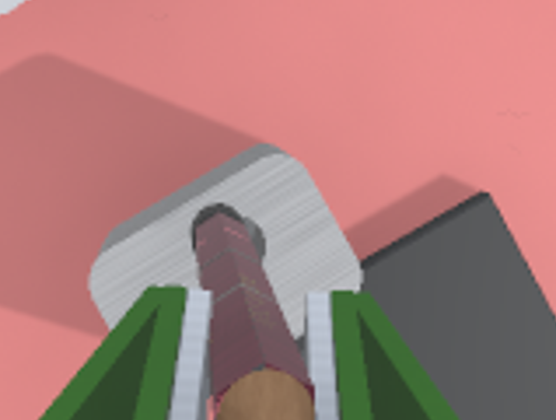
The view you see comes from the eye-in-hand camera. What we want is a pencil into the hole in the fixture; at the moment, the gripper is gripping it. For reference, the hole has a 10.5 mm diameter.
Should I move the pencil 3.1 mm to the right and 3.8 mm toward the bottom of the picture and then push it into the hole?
Yes. It's already straight, so go ahead.
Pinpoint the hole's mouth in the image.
(235, 247)
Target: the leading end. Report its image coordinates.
(217, 229)
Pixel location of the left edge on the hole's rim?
(203, 248)
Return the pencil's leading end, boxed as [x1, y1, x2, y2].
[197, 209, 238, 250]
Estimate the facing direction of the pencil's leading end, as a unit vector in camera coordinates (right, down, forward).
[-0.12, 0.09, 0.99]
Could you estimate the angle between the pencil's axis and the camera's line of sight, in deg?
9°
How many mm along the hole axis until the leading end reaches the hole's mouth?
Unclear when looking along the axis: probably 0 to 11 mm. A side view would help.
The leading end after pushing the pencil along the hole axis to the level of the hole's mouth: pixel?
(216, 224)
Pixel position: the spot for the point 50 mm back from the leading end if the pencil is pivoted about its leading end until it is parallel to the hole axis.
(232, 291)
